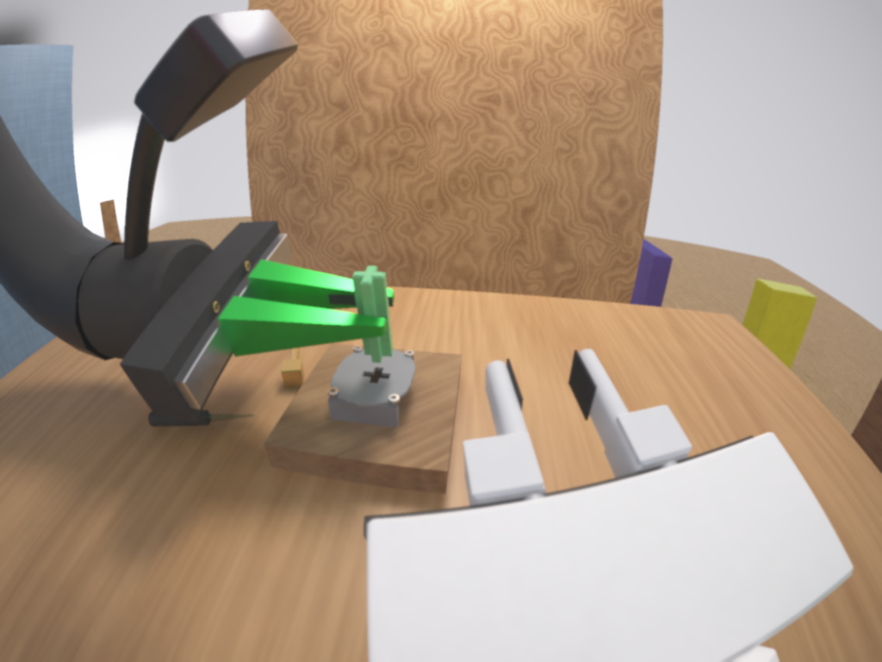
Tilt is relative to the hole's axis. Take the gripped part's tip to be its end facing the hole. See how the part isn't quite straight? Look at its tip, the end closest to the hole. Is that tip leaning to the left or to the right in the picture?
Right
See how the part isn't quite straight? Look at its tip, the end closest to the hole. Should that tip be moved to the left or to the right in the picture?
Left
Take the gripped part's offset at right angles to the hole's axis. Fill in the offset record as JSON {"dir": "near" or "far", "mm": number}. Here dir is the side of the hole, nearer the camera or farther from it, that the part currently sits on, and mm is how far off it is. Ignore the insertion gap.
{"dir": "far", "mm": 2.3}
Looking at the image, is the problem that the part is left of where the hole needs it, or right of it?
It's right of it.
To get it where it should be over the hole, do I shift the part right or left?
left
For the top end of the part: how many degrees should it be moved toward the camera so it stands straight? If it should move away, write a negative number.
-14°
